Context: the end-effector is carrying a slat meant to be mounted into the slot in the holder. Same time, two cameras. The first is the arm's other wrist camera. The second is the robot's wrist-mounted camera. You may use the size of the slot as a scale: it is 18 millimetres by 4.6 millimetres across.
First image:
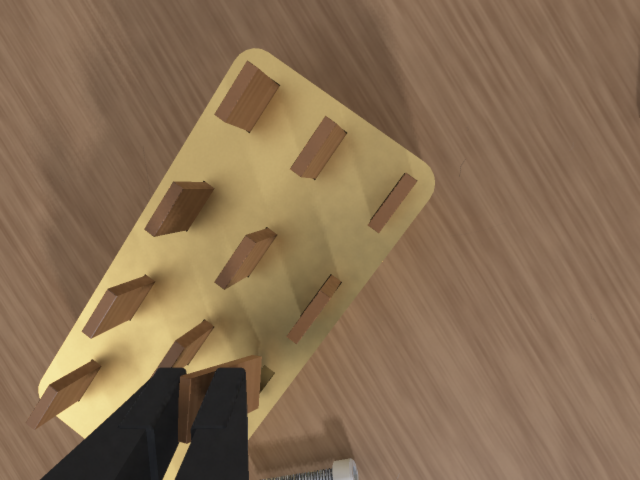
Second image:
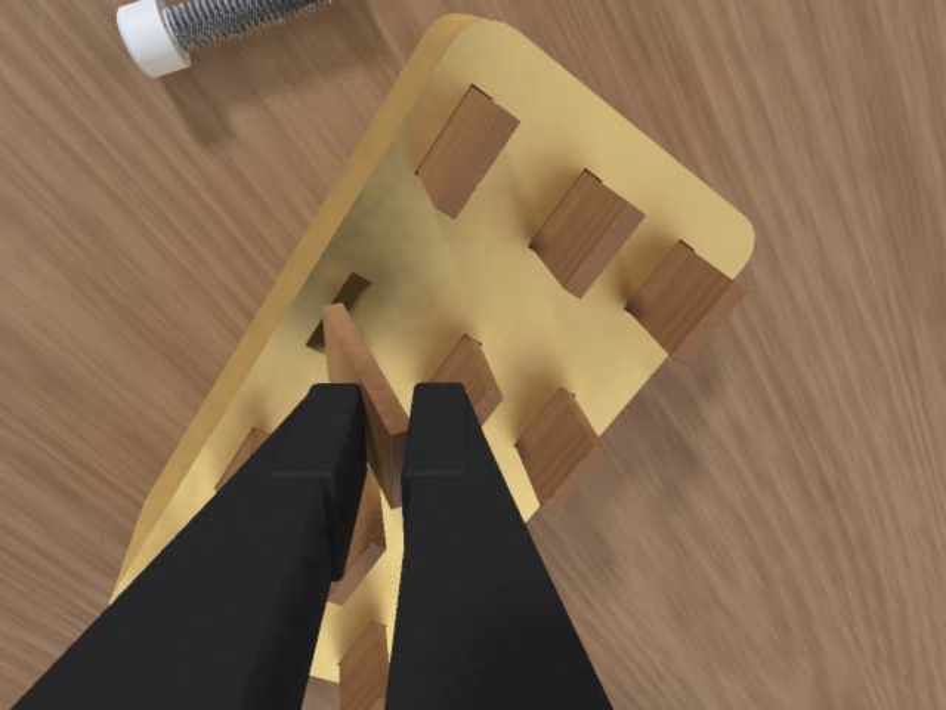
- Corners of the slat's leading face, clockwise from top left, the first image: [252, 354], [262, 356], [258, 408], [249, 405]
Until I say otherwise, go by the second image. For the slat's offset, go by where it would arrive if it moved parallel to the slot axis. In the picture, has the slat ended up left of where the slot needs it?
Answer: Yes
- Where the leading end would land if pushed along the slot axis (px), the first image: [258, 377]
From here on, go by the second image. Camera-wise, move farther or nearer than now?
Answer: Nearer
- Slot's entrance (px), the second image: [338, 314]
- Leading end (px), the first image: [255, 381]
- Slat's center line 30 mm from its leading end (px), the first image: [197, 404]
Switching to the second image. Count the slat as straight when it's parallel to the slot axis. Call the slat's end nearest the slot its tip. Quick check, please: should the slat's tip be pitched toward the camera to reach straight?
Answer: No
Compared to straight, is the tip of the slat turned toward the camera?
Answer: Yes
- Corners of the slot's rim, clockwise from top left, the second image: [351, 271], [373, 283], [325, 355], [304, 345]
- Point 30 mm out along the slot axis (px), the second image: [342, 396]
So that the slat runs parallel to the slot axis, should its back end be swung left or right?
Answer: Left
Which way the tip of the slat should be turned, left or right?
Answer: It should be turned to the right.
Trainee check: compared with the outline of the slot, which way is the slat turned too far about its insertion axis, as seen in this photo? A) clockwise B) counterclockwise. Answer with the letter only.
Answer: B
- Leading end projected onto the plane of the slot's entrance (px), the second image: [334, 333]
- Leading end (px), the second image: [334, 341]
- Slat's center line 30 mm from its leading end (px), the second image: [389, 446]
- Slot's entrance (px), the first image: [255, 388]
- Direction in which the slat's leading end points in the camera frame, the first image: [0.42, 0.06, 0.91]
